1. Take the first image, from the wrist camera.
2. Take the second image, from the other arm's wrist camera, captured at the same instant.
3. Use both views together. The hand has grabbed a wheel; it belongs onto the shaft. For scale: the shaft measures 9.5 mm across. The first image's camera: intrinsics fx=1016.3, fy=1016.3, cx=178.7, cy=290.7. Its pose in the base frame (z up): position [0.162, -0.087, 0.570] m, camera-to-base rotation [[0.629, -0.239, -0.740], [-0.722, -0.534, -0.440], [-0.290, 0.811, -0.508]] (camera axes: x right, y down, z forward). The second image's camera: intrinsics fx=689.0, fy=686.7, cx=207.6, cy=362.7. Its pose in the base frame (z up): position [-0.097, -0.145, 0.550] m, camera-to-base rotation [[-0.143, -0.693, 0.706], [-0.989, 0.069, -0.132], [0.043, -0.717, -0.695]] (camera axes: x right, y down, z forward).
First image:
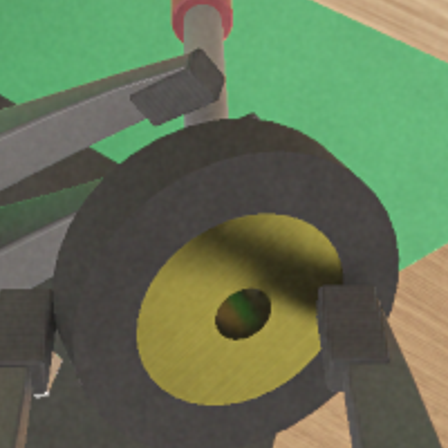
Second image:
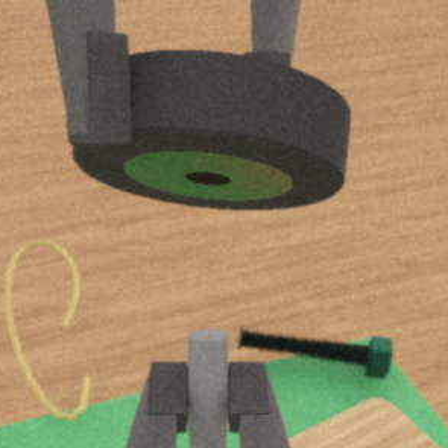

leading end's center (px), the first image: [211, 271]
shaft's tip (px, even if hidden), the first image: [207, 158]
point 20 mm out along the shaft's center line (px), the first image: [210, 218]
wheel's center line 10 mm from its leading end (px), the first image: [233, 300]
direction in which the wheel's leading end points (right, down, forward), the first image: [-0.34, -0.51, 0.79]
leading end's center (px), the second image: [208, 178]
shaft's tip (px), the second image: [208, 334]
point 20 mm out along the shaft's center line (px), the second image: [208, 249]
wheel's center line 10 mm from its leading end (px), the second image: [212, 132]
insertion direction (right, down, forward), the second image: [0.00, 0.94, 0.35]
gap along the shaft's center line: 35.3 mm
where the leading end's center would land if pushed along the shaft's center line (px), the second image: [208, 335]
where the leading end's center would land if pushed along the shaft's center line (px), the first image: [207, 158]
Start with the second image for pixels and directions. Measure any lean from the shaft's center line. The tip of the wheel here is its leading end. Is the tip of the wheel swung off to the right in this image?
No.
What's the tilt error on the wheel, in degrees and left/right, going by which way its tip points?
6° left
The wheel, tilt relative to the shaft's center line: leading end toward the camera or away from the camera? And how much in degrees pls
toward, 21 deg
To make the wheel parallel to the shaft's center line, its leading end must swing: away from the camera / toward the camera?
away
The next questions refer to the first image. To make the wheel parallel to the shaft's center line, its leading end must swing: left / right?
right
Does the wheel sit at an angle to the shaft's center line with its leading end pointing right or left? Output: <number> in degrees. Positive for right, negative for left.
-20
